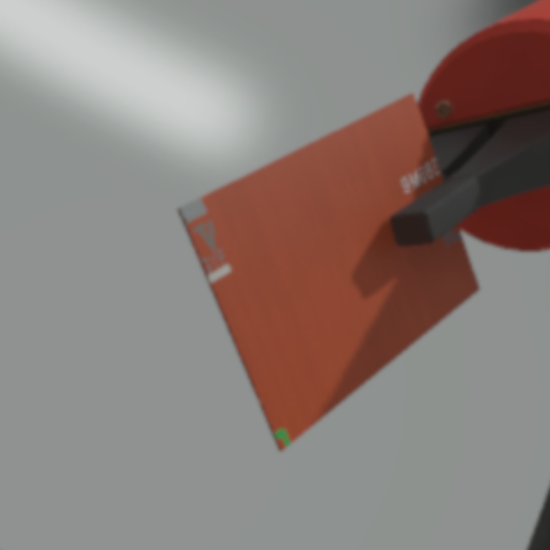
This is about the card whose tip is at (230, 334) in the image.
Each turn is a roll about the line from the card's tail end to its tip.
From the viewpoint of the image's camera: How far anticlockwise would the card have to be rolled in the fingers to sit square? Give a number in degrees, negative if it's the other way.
-7
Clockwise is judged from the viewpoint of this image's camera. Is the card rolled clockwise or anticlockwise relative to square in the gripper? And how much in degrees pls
7 degrees anticlockwise
